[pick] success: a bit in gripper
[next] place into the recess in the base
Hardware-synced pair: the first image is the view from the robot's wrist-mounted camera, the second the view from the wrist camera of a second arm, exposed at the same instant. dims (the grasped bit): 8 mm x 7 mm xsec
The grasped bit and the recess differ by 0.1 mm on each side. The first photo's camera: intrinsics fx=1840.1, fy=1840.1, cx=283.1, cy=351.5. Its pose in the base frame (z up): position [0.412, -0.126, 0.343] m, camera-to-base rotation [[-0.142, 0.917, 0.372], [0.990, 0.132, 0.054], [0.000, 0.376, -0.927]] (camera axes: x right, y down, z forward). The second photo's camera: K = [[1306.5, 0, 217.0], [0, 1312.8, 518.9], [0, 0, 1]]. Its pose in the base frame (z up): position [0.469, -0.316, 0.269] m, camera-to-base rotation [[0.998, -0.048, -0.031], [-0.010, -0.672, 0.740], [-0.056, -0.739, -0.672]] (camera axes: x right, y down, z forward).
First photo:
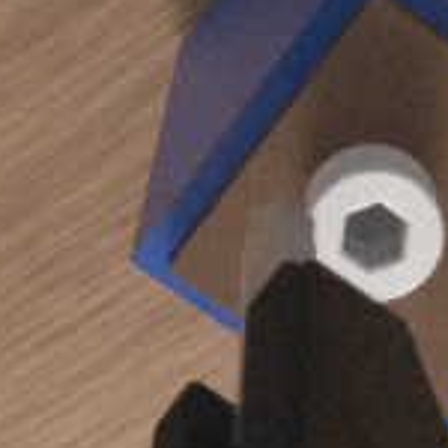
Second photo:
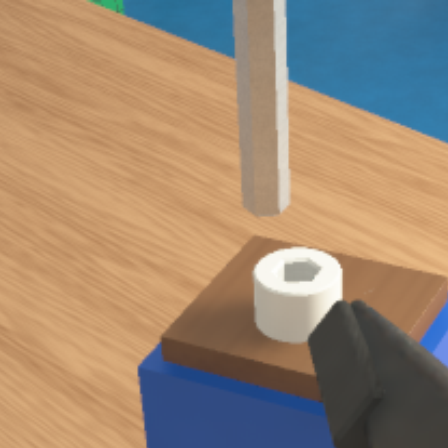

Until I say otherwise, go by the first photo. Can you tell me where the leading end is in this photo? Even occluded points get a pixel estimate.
[279, 231]
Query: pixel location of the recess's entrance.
[374, 236]
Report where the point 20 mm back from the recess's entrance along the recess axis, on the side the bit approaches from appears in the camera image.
[383, 296]
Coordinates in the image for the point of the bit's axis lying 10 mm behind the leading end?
[279, 262]
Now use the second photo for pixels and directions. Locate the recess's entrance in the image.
[297, 269]
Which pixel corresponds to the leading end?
[266, 207]
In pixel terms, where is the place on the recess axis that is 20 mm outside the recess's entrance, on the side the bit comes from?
[295, 170]
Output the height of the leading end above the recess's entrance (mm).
19.9 mm
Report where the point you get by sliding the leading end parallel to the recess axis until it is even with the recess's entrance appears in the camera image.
[269, 307]
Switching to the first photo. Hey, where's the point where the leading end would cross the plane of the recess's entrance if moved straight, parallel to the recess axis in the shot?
[279, 177]
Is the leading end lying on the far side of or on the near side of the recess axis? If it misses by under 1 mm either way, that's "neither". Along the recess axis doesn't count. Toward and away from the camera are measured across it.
near side
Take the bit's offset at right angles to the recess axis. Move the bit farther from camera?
Yes
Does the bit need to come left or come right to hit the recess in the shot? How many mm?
Right, 10.5 mm
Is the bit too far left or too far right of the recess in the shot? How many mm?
Left, 10.5 mm
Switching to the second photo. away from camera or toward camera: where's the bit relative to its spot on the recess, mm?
toward camera, 12.2 mm
